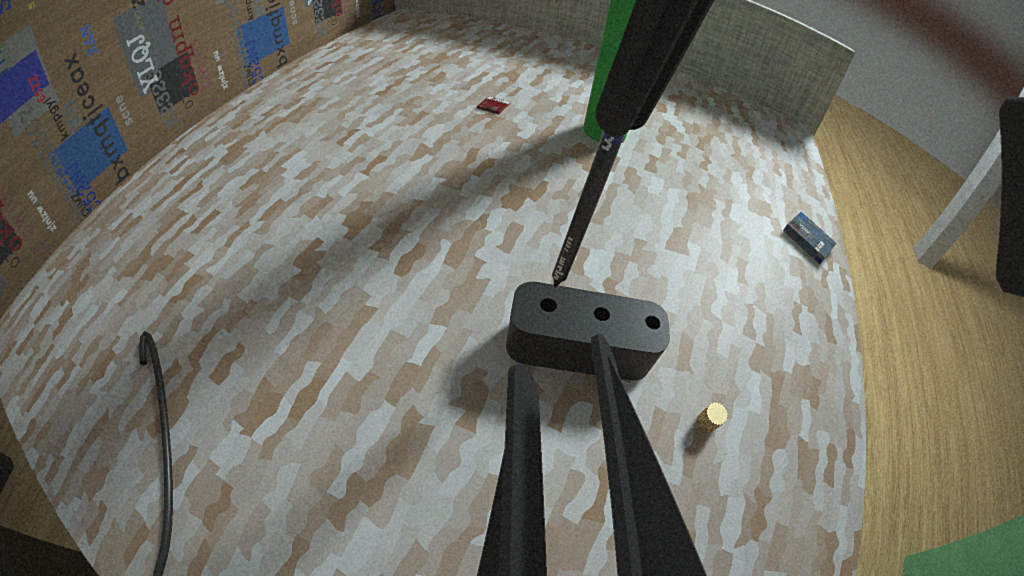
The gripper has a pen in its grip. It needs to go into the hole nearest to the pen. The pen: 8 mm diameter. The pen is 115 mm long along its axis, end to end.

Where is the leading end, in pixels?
x=554, y=287
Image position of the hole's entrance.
x=548, y=305
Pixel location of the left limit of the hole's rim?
x=540, y=302
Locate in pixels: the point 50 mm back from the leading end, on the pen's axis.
x=581, y=220
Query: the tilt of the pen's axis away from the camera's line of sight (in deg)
40°
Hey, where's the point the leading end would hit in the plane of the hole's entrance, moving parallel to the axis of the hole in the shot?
x=549, y=308
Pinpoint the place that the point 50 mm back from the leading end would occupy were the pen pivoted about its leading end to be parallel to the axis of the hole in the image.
x=572, y=219
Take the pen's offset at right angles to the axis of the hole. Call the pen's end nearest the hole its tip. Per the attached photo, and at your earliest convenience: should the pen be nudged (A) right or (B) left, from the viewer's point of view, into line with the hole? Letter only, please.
B
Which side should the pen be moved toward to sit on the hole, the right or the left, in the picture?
left
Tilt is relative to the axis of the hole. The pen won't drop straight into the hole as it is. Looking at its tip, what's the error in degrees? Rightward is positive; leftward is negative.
-5°
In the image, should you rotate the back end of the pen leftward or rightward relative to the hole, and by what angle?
Leftward, 5°
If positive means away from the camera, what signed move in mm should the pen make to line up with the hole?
+2 mm
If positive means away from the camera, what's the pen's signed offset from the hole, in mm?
-2 mm
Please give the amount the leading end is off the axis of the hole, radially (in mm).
2 mm
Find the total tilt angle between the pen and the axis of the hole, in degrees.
5°
